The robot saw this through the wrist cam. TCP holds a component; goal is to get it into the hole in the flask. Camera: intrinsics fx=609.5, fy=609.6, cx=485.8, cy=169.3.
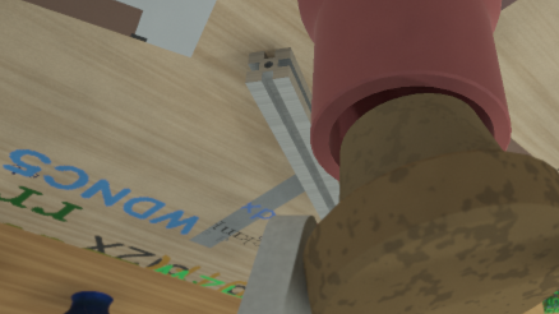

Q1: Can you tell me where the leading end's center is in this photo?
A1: (411, 143)
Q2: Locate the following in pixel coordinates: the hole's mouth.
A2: (413, 143)
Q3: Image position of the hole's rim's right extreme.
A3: (494, 137)
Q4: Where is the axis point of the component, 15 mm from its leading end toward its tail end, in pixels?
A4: (438, 226)
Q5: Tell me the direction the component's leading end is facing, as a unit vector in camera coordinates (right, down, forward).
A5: [-0.31, -0.78, 0.54]
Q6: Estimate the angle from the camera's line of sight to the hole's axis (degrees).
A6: 51
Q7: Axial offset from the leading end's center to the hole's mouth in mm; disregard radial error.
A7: 4.0 mm
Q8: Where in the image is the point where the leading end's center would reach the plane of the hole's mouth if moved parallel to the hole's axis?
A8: (410, 123)
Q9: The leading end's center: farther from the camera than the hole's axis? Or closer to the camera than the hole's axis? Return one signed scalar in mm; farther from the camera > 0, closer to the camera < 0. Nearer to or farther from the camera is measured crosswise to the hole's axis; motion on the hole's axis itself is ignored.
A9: -5.0
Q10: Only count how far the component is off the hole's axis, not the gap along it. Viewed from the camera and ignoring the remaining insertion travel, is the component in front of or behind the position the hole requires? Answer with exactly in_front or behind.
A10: in_front
